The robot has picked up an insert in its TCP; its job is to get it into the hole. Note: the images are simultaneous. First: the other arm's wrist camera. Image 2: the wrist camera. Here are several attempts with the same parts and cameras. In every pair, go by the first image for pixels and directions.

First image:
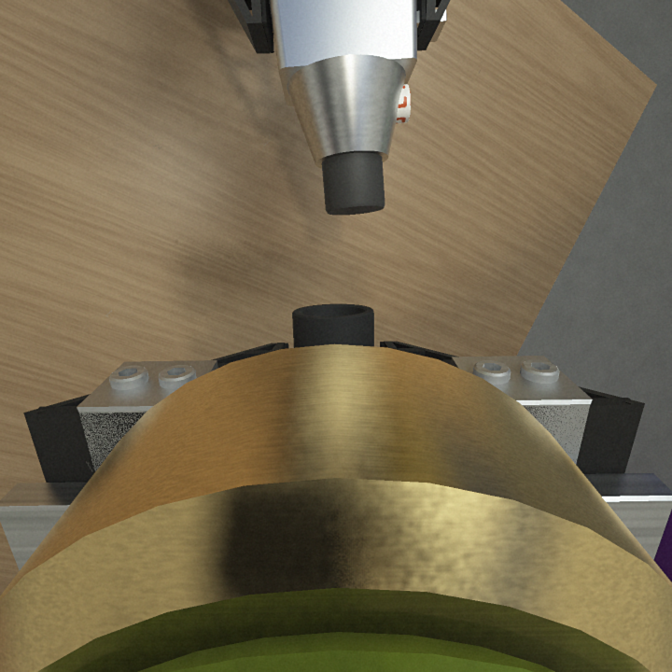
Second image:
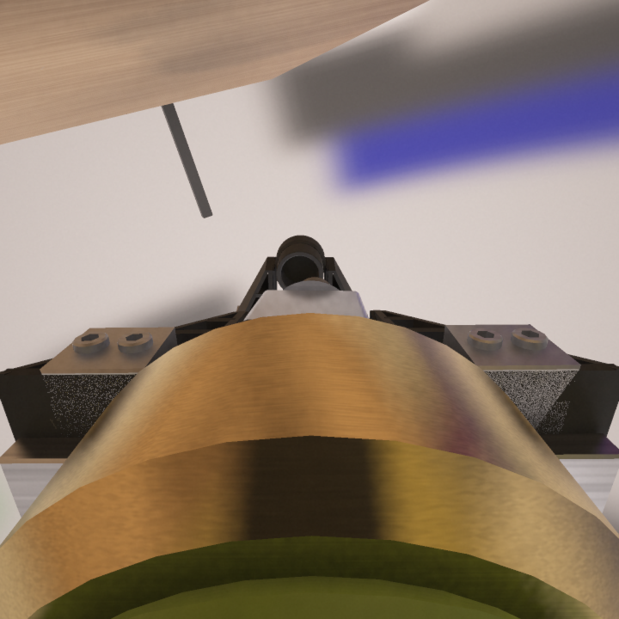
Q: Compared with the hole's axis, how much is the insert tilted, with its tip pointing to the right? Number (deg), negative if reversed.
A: +3
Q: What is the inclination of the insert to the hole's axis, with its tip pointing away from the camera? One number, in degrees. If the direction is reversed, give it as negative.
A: -5
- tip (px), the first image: (355, 210)

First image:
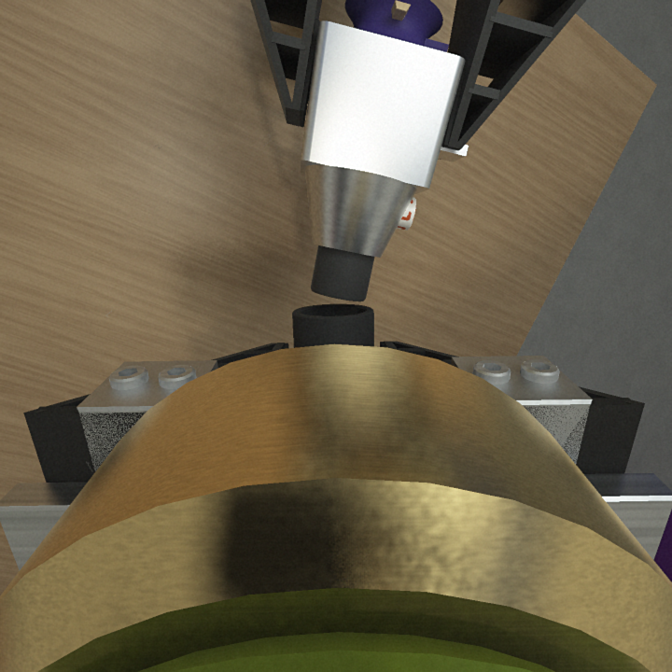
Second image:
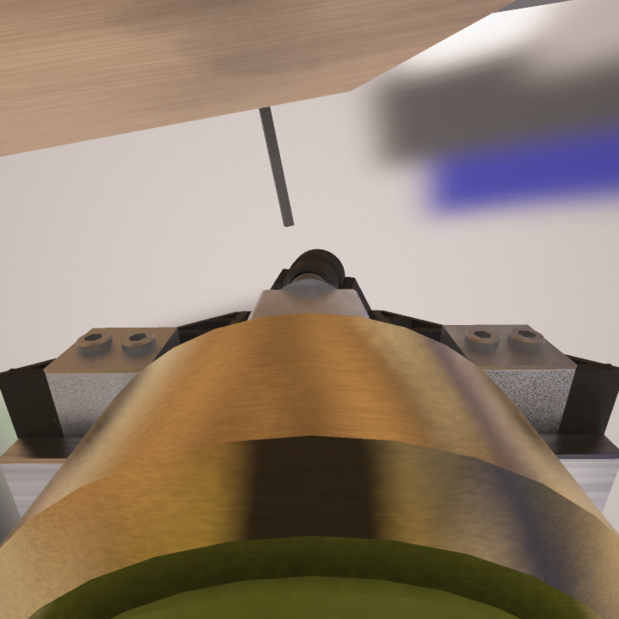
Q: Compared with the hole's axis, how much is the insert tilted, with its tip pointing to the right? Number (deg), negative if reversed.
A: -13
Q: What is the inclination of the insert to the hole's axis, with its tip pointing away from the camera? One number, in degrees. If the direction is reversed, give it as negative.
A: -1
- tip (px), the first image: (337, 295)
